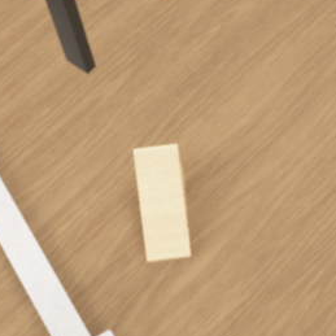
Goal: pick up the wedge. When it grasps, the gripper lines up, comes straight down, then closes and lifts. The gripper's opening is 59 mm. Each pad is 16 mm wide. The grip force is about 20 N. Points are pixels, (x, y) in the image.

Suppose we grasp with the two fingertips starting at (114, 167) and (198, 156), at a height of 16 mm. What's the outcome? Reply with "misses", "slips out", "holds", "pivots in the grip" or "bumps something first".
holds
